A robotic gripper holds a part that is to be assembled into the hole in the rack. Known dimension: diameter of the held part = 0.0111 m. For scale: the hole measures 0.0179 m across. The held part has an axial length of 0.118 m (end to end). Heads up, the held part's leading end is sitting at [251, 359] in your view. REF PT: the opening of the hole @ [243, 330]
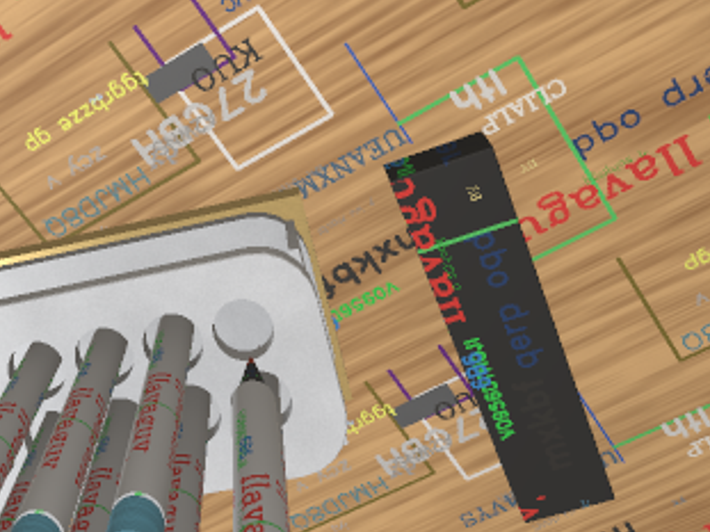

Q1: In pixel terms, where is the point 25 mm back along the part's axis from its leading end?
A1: [254, 408]
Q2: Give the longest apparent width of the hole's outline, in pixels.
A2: 63
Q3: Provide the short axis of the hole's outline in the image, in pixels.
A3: 59
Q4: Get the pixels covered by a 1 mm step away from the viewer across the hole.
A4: 3.4
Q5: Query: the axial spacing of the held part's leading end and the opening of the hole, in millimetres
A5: 7
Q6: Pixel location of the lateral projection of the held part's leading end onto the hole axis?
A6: [243, 341]
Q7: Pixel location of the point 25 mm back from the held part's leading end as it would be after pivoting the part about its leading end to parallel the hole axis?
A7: [251, 409]
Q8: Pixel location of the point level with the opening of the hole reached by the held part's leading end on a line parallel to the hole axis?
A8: [250, 347]
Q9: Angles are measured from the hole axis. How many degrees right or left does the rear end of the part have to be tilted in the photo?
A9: 1.6° left.
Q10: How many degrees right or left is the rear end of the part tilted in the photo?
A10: 1.6° right.
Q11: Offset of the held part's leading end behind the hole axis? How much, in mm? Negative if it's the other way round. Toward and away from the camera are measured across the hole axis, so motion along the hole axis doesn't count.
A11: 5
